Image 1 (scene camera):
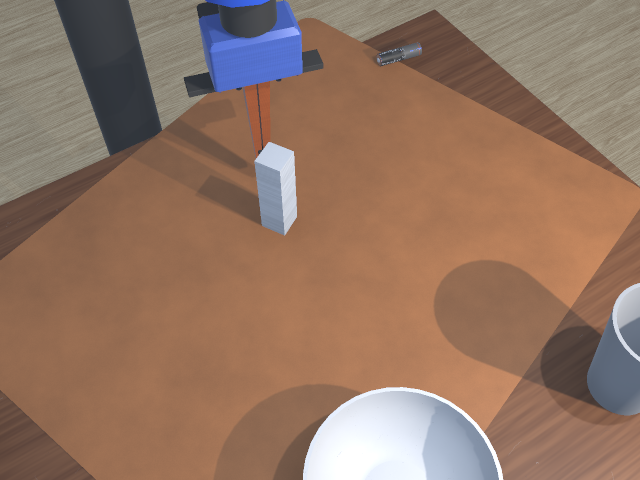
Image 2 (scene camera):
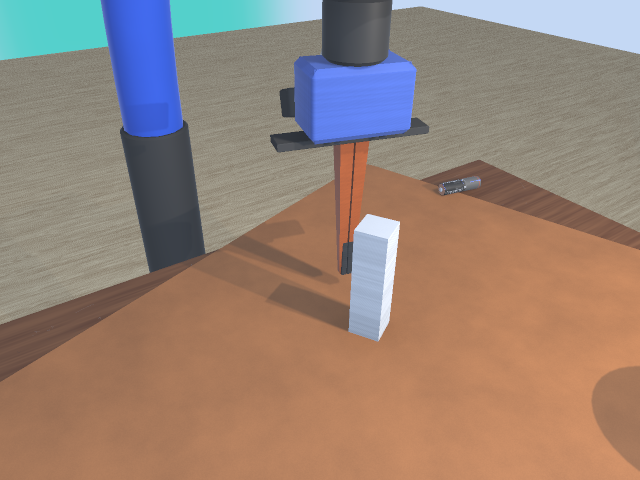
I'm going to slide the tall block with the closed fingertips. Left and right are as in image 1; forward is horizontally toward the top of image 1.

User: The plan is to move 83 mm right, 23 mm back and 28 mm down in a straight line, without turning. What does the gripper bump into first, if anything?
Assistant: The table
